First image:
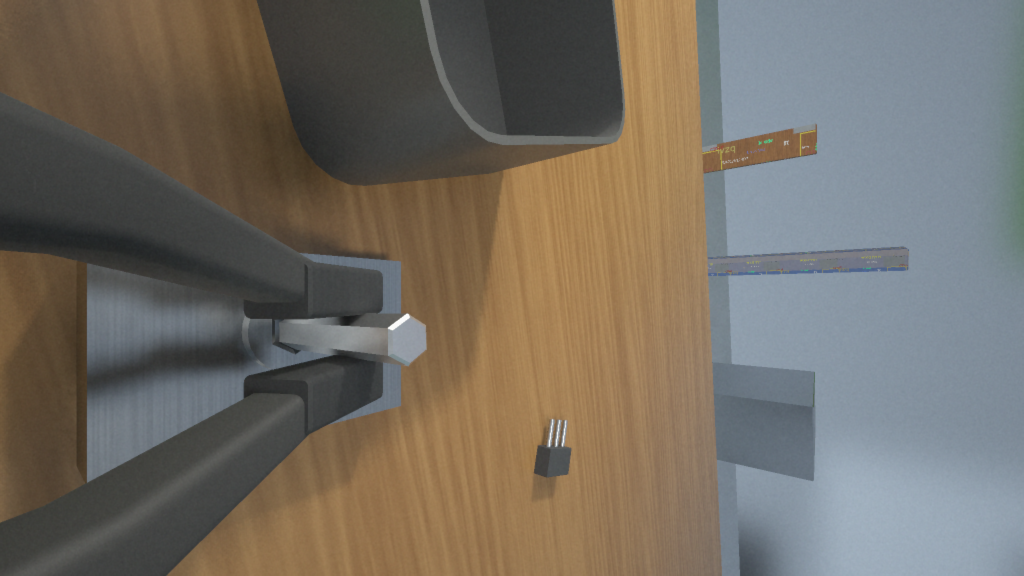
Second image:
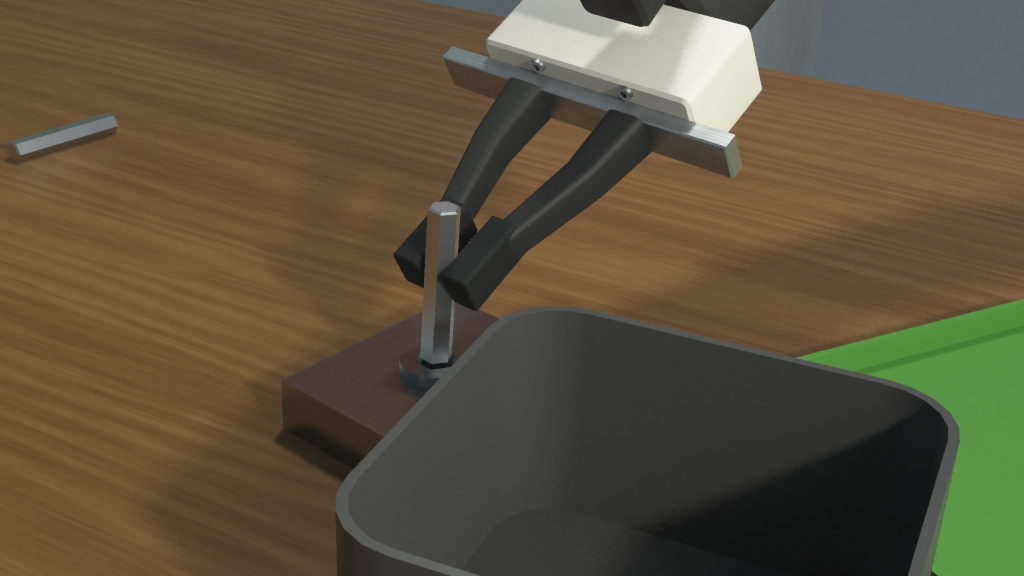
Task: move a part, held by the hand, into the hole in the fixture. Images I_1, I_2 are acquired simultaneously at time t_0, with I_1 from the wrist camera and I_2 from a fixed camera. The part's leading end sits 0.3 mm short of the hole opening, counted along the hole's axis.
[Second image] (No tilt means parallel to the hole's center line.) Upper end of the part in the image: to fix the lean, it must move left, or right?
left
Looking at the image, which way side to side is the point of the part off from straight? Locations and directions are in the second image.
Left
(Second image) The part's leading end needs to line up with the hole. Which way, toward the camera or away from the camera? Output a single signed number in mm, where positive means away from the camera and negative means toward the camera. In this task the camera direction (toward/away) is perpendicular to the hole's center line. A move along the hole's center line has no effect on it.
-0.2
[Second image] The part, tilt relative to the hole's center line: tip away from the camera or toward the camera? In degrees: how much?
toward, 1°
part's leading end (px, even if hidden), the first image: (295, 331)
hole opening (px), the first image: (295, 329)
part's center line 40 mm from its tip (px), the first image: (380, 337)
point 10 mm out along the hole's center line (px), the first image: (313, 332)
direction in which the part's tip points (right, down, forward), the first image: [-0.77, 0.02, 0.63]
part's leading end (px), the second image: (435, 357)
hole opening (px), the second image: (436, 359)
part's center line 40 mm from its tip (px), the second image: (442, 237)
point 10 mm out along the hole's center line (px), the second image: (436, 330)
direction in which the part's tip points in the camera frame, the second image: [-0.07, 0.89, 0.45]
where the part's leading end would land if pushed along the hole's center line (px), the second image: (435, 358)
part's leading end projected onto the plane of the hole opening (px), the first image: (295, 330)
